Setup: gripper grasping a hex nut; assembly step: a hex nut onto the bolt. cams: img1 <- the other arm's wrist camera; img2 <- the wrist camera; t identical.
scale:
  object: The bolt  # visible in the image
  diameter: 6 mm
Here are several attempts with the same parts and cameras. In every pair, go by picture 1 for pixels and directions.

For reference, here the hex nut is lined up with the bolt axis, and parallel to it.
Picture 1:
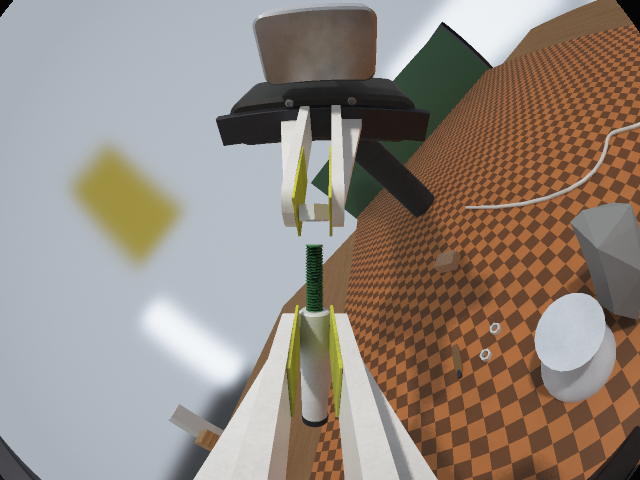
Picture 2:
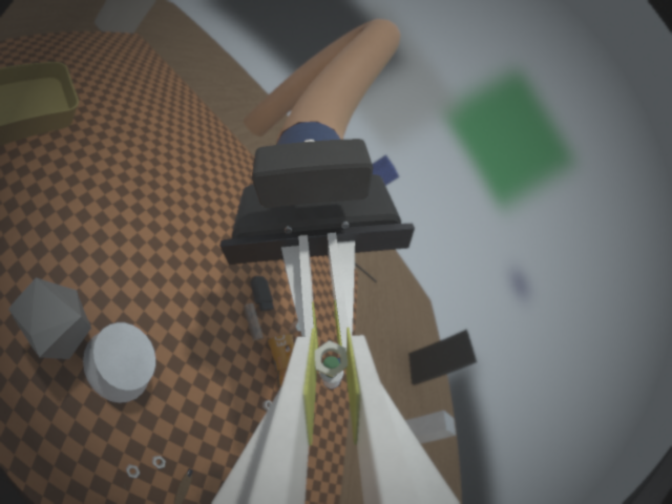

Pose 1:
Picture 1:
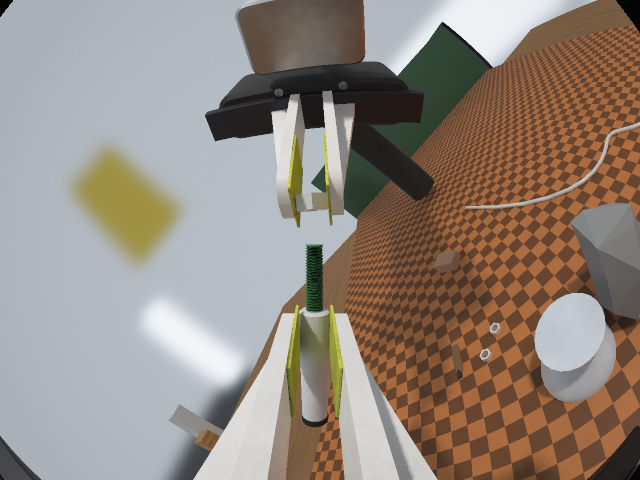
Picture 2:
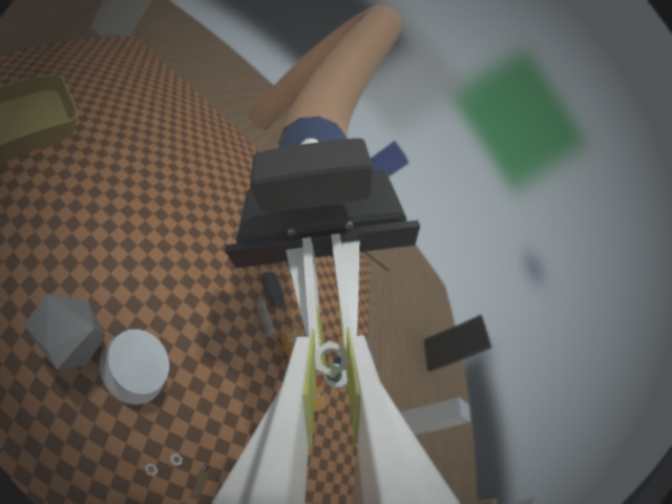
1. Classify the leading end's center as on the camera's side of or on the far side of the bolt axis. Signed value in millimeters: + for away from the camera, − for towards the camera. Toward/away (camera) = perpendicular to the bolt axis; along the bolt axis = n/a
-3.2
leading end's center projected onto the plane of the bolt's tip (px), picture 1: (312,245)

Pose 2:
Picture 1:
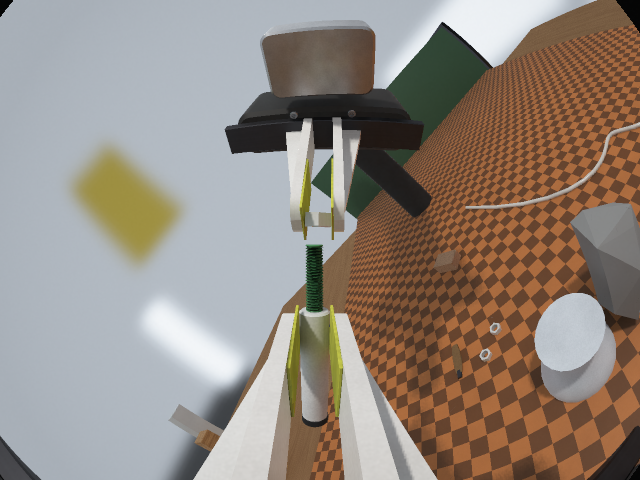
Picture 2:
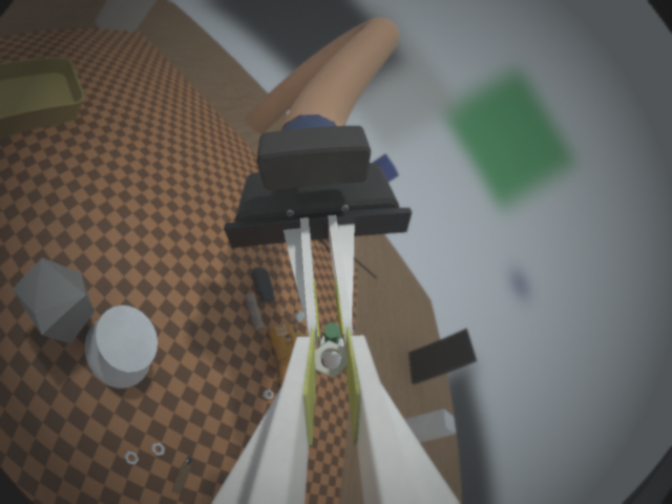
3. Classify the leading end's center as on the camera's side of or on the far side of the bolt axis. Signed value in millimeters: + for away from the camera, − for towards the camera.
12.0
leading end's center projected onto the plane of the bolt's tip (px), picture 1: (318,242)

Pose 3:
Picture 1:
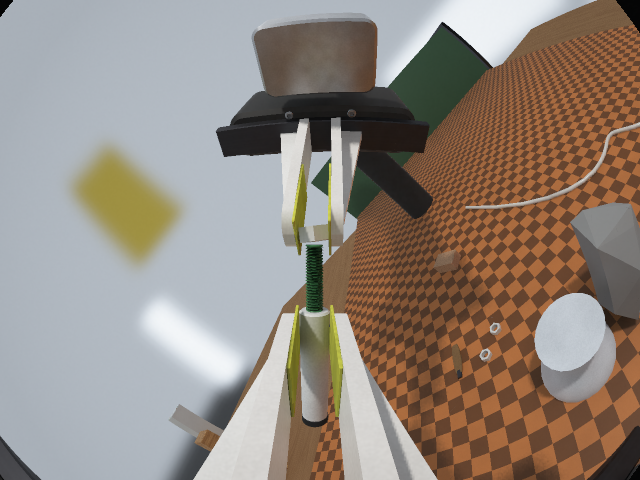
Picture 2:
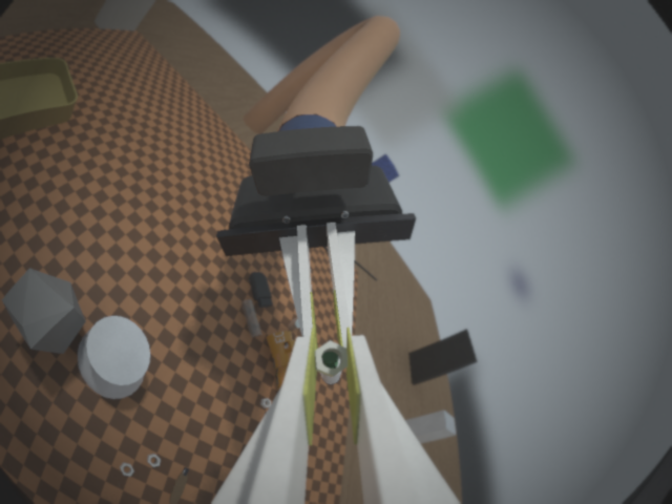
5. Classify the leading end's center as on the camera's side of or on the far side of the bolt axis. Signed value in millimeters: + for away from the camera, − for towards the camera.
2.3
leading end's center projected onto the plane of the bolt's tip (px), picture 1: (314,244)

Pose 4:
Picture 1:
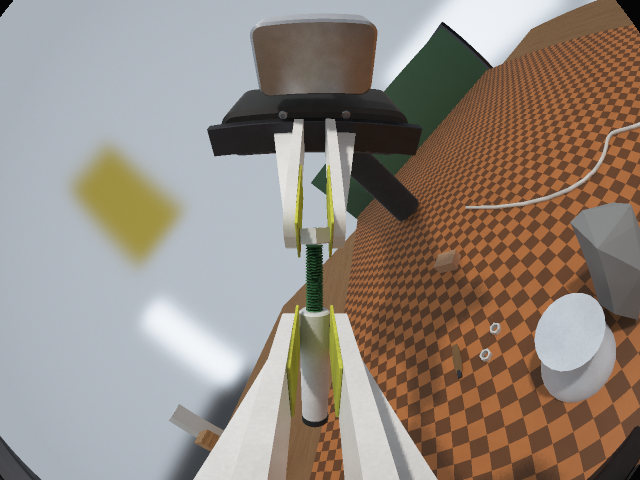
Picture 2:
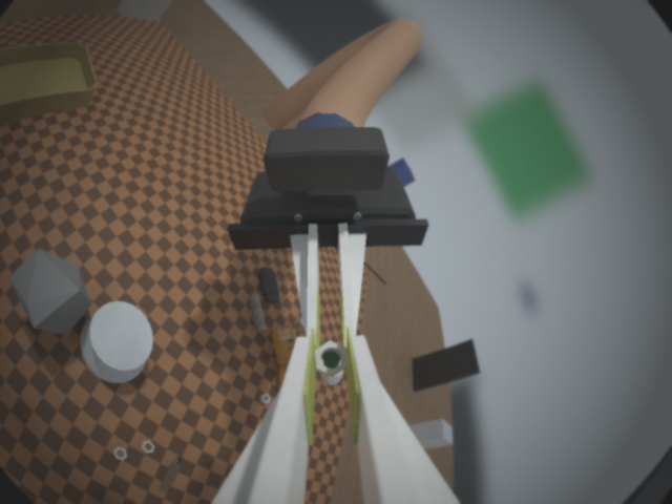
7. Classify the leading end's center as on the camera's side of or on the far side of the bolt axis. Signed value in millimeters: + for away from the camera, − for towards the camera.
1.5
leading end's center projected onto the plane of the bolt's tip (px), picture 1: (315,244)

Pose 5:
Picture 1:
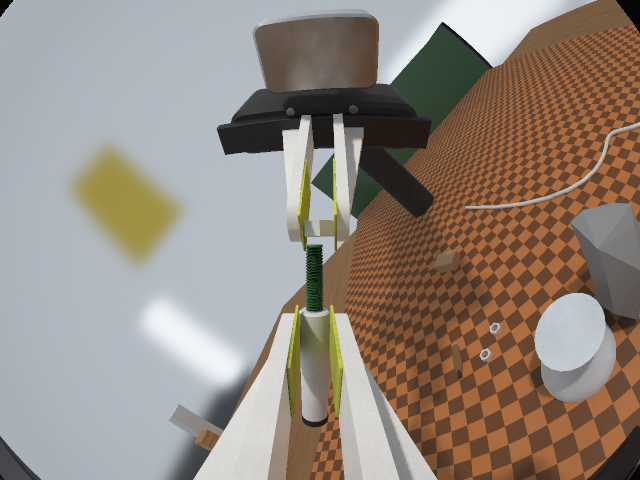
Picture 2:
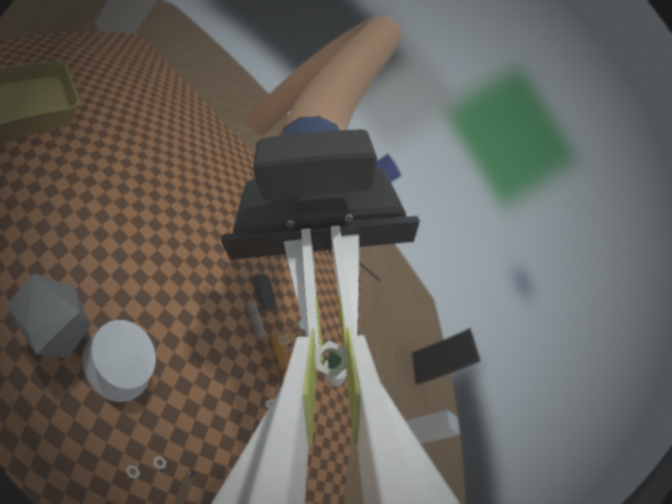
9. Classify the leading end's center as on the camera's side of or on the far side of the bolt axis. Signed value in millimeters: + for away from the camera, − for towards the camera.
0.9
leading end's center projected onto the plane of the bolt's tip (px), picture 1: (319,244)
